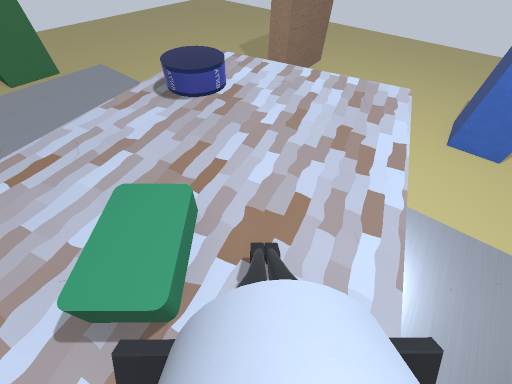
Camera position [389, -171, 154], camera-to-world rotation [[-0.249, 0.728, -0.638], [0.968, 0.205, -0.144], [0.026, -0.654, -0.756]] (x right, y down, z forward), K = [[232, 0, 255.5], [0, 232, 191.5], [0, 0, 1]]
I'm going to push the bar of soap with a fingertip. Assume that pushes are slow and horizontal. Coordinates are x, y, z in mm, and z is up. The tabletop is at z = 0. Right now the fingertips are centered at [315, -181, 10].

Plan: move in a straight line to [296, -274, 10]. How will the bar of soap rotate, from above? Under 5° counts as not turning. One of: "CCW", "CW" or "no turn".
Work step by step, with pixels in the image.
The push goes from [264, 247] to [154, 198].
In the image, it goes mostly left.
The center of mass is at [143, 244].
The push's line passes above the center of mass.
Pushing left, above the center of mass, turns it counterclockwise.
Answer: CCW

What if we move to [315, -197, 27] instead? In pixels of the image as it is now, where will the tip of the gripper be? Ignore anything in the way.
[240, 229]

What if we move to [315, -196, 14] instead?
[242, 239]

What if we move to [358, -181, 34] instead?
[246, 302]

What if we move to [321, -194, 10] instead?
[242, 251]

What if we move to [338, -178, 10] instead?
[259, 282]
